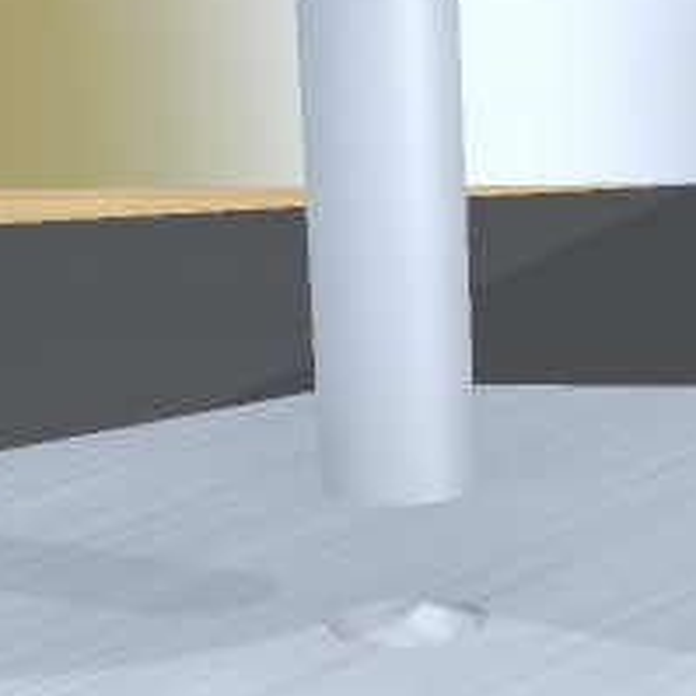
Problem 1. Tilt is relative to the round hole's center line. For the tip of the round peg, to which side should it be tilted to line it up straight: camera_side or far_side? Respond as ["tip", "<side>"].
["tip", "far_side"]
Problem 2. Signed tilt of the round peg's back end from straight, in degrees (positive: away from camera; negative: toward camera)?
+2°
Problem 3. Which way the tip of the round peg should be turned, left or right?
It should be turned to the right.
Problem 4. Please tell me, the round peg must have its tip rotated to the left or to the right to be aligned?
To the right.
